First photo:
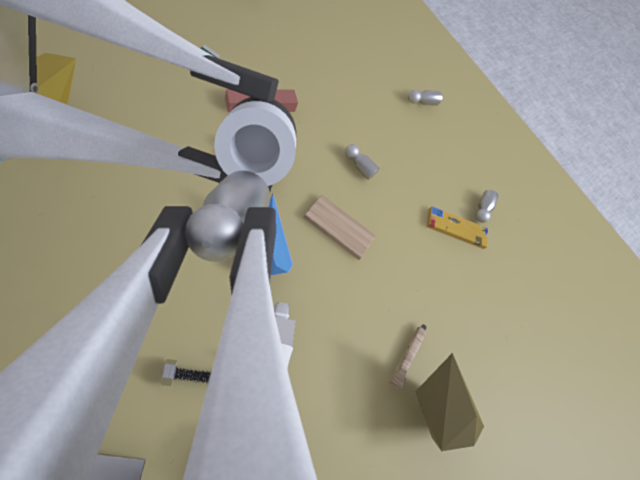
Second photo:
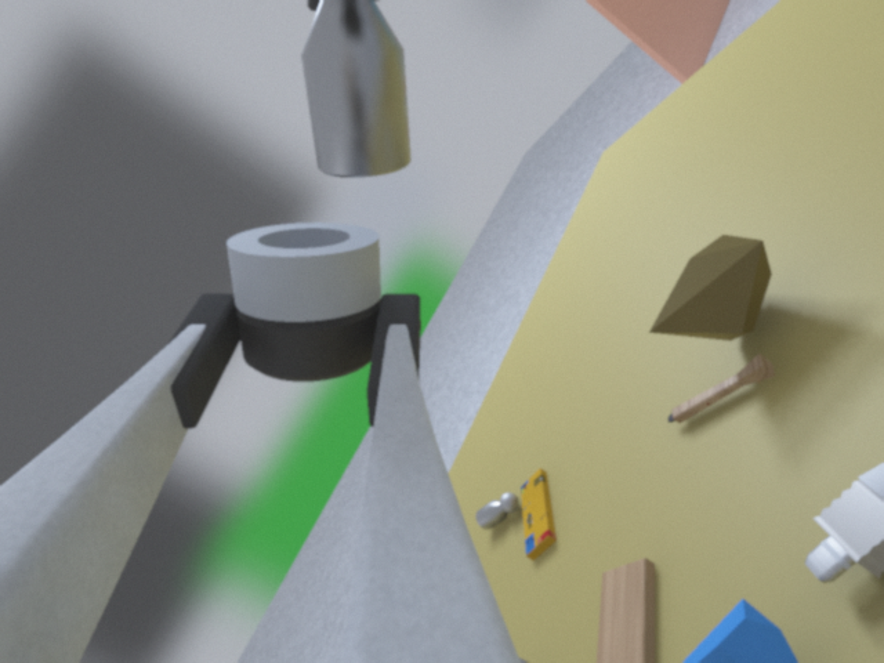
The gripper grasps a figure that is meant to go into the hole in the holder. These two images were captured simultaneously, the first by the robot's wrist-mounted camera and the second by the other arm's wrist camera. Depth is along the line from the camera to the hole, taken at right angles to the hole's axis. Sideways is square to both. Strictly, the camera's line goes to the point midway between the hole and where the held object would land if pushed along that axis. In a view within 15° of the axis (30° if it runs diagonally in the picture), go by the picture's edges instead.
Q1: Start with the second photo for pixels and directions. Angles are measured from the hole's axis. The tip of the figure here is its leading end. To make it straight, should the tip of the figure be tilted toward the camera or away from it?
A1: The tip should be tilted 7° toward the camera.

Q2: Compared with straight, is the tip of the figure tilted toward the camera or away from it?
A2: The tip is tilted 7° away from the camera.

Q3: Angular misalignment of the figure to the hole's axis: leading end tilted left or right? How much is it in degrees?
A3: right, 4°

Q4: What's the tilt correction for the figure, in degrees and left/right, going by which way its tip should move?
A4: 4° left

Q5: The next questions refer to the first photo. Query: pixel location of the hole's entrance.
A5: [255, 149]

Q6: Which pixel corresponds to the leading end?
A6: [245, 194]

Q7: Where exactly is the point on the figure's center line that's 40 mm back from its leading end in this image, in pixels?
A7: [206, 244]

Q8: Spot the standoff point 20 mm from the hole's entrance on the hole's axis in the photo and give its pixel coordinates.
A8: [248, 168]

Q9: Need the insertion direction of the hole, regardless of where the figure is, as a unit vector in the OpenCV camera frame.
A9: [-0.03, -0.49, 0.87]

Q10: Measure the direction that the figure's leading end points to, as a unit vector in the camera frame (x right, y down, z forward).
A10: [0.09, -0.41, 0.91]

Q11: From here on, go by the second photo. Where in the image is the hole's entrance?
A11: [304, 237]

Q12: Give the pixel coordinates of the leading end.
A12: [365, 165]

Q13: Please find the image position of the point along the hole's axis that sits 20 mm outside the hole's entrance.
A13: [294, 123]

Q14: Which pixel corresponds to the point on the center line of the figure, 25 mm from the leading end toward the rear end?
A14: [347, 4]

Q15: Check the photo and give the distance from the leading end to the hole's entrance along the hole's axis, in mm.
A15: 12.8 mm

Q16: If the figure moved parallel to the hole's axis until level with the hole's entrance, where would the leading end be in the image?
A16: [368, 236]

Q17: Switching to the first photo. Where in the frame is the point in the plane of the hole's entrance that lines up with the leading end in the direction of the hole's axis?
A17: [249, 181]

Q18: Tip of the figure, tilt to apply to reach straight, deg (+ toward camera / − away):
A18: 2°

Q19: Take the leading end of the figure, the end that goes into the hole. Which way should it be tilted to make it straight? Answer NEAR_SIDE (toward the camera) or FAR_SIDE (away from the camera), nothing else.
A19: NEAR_SIDE

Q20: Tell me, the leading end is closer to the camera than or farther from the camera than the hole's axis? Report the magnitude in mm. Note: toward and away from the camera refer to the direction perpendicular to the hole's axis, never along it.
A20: farther, 11.7 mm

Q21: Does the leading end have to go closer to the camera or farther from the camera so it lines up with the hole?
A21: closer
